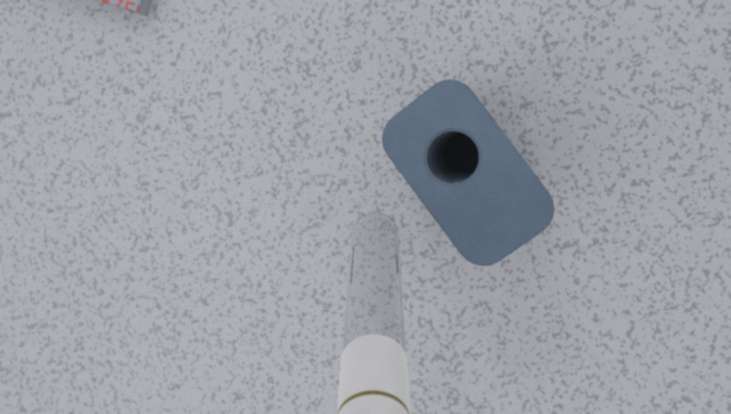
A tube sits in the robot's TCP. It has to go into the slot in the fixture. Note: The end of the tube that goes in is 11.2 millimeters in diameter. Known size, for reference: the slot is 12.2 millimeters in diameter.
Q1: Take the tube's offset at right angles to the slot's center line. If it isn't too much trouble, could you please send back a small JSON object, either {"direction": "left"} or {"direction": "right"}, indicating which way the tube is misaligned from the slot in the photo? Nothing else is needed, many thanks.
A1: {"direction": "left"}

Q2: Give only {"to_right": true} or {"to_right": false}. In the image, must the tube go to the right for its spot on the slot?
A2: {"to_right": true}

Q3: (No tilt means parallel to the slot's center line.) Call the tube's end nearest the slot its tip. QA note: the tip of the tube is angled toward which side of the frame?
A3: Left

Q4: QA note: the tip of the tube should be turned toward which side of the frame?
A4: Right

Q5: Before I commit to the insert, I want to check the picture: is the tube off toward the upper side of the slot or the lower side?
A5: It's off toward the lower side in the picture.

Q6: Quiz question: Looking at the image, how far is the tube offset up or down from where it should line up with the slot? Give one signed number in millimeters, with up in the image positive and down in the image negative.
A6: -17.7 mm

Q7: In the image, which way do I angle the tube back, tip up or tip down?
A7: Tip down

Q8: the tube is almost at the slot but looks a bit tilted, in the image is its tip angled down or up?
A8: its tip is angled up.
